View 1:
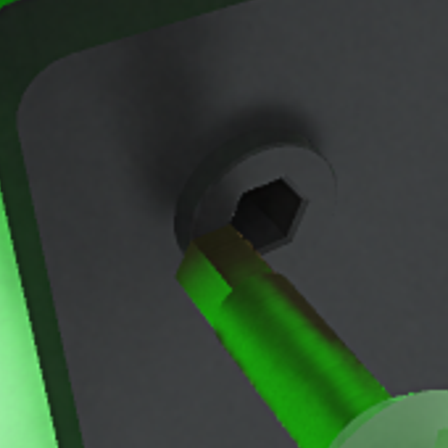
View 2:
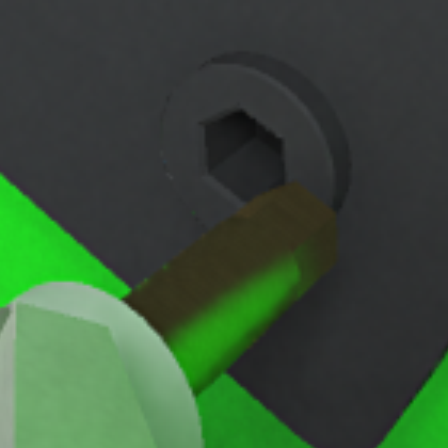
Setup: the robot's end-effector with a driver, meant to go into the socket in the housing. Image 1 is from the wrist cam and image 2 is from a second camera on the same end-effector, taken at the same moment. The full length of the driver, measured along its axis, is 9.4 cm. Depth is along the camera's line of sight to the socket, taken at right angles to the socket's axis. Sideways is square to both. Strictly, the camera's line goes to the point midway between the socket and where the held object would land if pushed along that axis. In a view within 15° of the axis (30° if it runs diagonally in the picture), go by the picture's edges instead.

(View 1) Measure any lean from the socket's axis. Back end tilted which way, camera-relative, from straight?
Away from the camera.

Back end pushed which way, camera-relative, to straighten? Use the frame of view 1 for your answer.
Toward the camera.

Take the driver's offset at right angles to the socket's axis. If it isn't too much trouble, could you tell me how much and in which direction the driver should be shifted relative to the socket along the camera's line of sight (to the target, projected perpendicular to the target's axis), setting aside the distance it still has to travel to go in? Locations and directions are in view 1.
3.8 mm away from the camera

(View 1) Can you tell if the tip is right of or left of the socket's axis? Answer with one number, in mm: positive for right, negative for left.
-7.4

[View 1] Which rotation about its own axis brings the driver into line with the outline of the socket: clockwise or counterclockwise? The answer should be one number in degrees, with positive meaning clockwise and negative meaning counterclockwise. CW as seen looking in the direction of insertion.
-1
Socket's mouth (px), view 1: [267, 218]
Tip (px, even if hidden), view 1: [211, 257]
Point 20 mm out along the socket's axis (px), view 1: [358, 313]
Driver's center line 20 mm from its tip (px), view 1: [302, 369]
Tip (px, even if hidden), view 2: [299, 225]
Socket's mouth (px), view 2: [241, 159]
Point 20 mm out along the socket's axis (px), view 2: [133, 243]
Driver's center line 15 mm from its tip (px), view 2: [224, 290]
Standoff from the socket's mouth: 2.5 mm
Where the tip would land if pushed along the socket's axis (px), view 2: [311, 214]
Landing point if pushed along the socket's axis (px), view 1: [201, 245]

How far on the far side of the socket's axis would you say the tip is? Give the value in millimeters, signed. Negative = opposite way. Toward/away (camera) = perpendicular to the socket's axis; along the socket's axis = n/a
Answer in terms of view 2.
-2.3

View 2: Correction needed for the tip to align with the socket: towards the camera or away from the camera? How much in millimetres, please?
2.3 mm away
